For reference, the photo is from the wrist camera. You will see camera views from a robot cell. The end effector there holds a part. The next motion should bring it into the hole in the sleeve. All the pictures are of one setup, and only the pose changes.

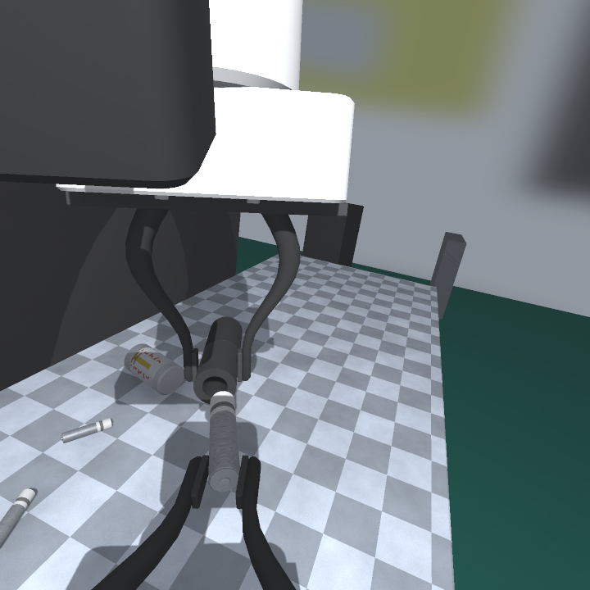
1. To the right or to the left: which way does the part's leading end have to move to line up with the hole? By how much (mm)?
4.4 mm left
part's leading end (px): x=222, y=400
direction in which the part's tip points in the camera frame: [-0.21, -0.31, 0.93]

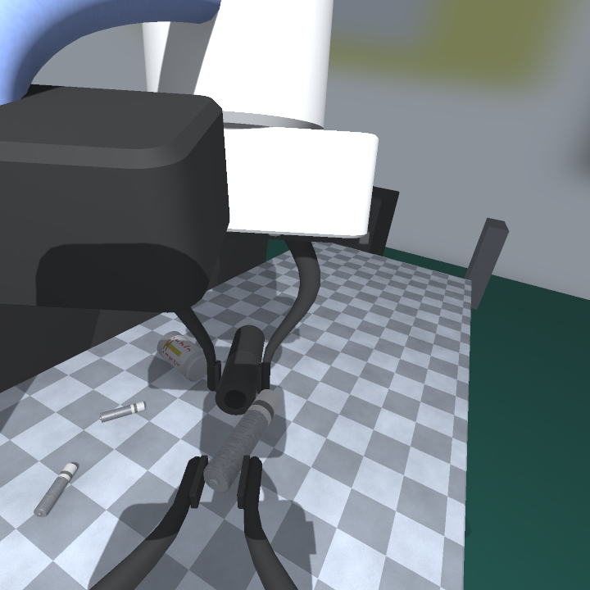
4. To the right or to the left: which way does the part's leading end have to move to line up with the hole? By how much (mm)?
16.2 mm left
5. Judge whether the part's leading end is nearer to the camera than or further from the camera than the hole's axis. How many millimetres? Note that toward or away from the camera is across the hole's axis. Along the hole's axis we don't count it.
18.2 mm nearer
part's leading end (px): x=270, y=398
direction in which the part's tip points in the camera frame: [0.35, -0.36, 0.86]

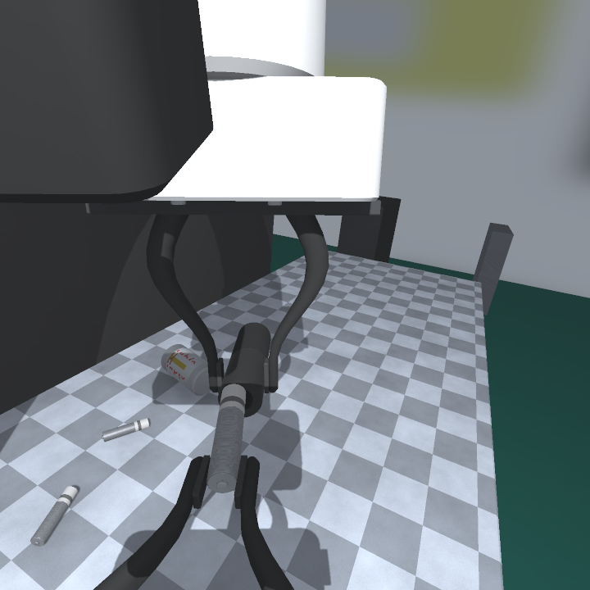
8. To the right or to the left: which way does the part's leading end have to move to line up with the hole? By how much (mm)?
3.3 mm right
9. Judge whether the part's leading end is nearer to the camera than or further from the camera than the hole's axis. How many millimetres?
3.4 mm nearer
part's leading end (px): x=234, y=392
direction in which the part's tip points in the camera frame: [-0.07, -0.42, 0.90]

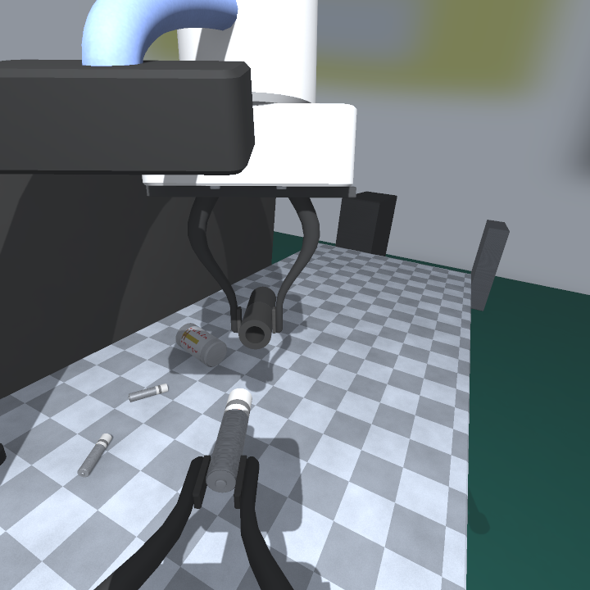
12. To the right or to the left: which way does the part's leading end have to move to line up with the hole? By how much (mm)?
0.0 mm
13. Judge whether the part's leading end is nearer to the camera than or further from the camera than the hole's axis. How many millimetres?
0.0 mm
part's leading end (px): x=240, y=397
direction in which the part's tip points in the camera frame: [0.00, -0.35, 0.94]

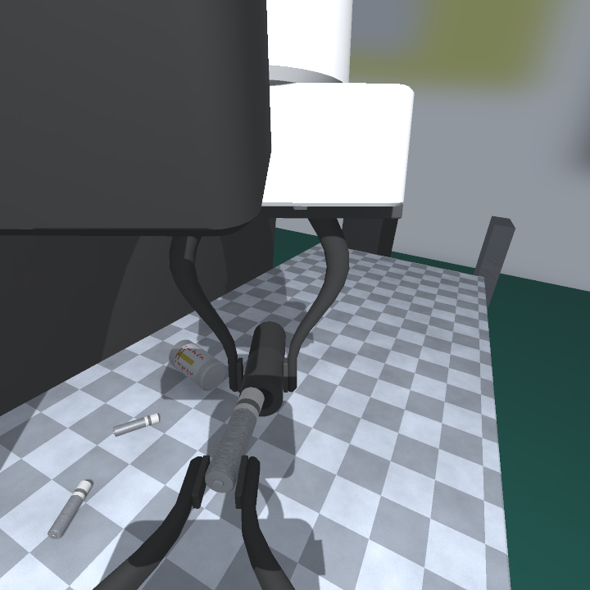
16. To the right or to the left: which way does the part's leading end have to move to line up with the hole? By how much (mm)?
3.8 mm right
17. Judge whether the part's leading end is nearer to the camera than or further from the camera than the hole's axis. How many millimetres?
3.3 mm nearer
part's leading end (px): x=252, y=396
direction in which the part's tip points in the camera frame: [0.14, -0.37, 0.92]

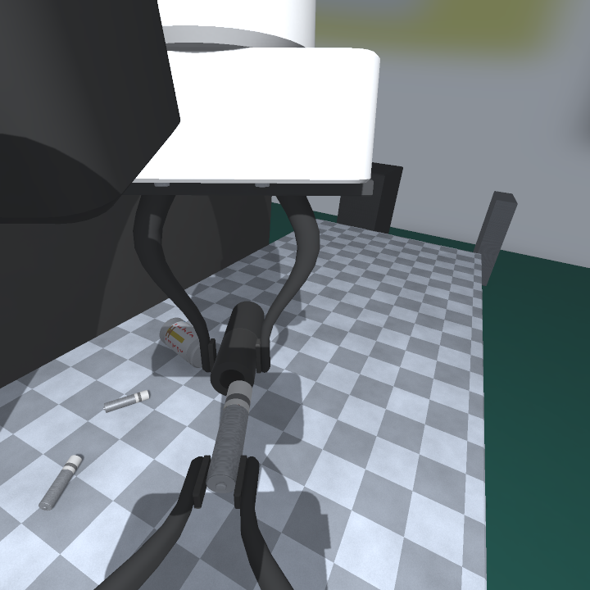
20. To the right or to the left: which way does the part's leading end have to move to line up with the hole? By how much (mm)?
4.6 mm left
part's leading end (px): x=240, y=388
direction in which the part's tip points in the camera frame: [0.01, -0.48, 0.88]

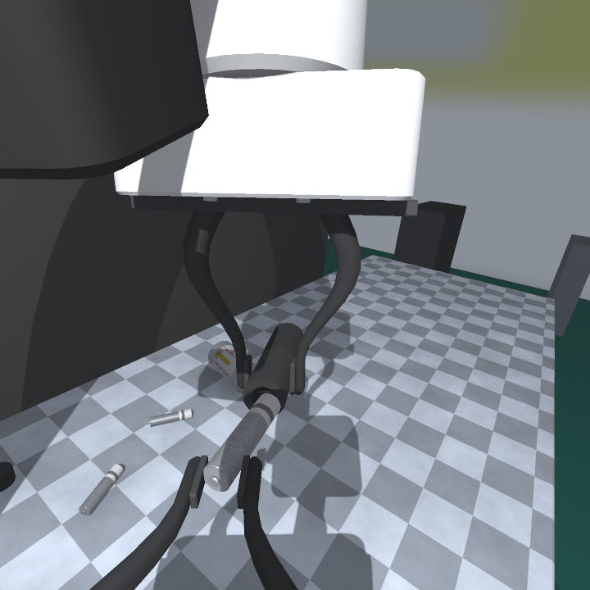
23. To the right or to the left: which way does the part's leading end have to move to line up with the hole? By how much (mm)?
3.3 mm left
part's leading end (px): x=269, y=403
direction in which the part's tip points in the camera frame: [0.34, -0.29, 0.89]
